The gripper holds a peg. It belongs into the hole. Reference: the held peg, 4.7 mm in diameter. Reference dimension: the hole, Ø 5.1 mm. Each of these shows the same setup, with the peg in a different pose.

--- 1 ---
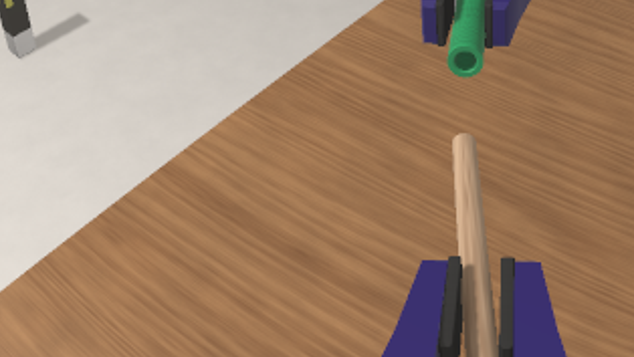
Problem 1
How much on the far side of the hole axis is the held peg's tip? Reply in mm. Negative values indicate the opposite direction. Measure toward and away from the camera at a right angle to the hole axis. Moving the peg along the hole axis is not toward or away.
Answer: 1

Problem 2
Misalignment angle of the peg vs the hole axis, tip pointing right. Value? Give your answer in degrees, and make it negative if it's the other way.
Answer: -6

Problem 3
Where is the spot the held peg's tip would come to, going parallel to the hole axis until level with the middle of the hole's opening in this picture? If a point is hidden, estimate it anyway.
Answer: (471, 66)

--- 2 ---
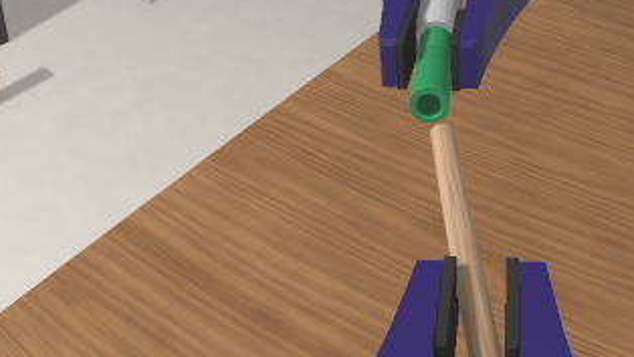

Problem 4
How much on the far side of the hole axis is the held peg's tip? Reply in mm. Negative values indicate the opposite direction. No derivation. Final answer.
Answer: 1

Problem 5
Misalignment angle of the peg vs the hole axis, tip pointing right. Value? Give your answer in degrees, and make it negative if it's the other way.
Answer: -9

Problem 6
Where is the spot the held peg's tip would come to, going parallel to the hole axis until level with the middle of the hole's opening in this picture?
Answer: (443, 110)

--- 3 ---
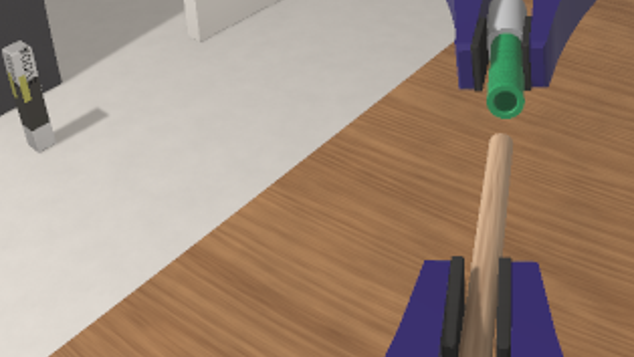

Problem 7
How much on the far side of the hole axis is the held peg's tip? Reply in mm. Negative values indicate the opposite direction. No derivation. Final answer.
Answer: -1

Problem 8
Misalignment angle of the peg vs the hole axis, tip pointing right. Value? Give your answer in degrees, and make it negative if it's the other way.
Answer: 3

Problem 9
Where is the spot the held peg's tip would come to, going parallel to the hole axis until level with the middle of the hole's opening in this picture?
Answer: (502, 98)
